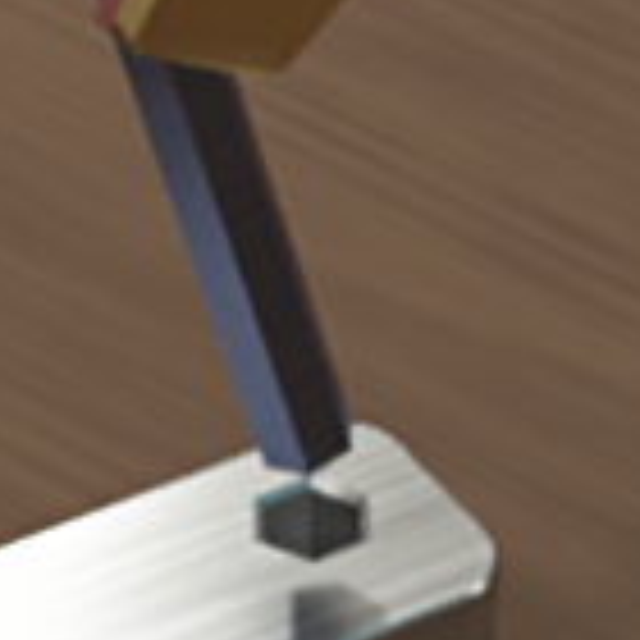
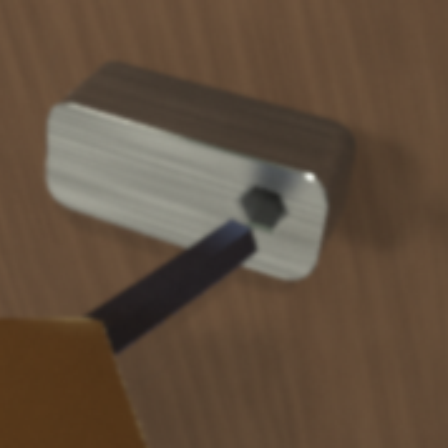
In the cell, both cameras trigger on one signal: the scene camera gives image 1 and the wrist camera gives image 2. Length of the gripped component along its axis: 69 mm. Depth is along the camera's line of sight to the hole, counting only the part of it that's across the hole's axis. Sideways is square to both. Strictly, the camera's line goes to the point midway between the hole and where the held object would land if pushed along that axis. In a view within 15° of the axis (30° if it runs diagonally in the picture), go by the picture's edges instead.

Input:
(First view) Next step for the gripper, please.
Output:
Swing the gripped component's back end 14 degrees right and 4 degrees away from the camera, pivoting on its tip. Move the gripped component 0.0013 m away from the camera. Then slide it straight in.
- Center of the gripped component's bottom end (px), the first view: (309, 445)
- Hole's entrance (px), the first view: (312, 518)
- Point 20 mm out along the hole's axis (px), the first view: (310, 316)
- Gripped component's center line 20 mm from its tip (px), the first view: (243, 255)
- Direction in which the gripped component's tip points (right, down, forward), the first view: [0.27, 0.80, 0.53]
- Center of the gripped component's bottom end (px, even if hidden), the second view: (240, 239)
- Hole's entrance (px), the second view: (262, 209)
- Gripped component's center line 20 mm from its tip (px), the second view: (165, 291)
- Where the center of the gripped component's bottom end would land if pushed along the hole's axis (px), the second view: (257, 212)
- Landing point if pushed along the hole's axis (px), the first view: (310, 529)
